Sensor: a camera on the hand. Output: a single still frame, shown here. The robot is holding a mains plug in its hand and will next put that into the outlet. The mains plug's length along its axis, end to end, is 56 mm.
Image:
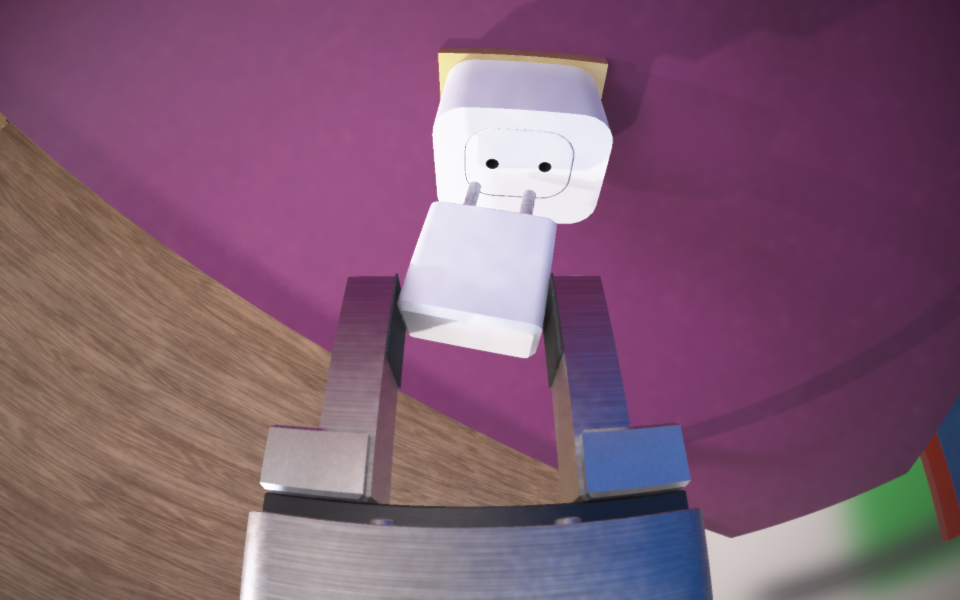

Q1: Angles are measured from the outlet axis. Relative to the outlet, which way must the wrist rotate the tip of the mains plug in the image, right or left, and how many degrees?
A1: Left, 8 degrees

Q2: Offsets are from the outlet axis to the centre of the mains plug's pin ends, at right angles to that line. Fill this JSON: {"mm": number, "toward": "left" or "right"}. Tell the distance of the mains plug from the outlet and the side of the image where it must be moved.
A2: {"mm": 5.5, "toward": "right"}

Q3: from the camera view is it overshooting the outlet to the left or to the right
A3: to the left

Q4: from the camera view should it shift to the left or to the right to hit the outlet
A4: to the right

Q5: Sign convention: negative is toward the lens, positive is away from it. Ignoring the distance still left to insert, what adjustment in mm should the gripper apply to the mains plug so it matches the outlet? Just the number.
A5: -1.8

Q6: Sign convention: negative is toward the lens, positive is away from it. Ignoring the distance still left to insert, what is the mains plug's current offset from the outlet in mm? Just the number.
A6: 1.8

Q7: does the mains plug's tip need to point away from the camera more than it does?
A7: yes

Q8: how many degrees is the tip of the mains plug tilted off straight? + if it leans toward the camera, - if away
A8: +5°
